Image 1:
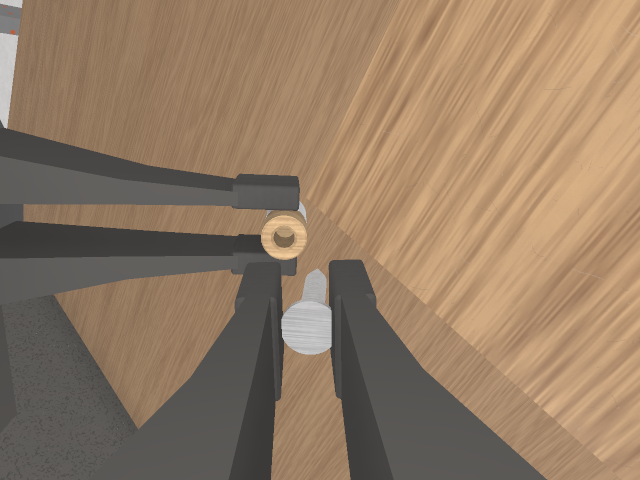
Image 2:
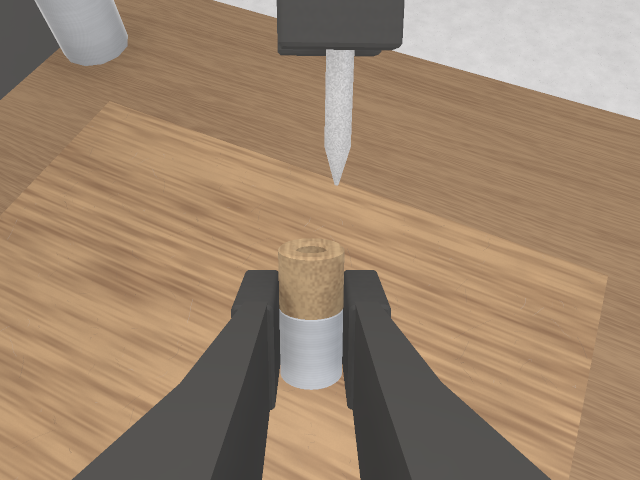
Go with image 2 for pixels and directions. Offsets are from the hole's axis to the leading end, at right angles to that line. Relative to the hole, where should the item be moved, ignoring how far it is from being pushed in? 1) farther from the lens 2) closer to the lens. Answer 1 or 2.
2
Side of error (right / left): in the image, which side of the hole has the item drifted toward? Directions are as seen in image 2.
Right
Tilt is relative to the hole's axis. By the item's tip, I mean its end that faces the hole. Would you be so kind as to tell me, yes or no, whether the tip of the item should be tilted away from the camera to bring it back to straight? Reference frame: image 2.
No
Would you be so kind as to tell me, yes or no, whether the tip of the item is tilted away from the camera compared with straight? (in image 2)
Yes
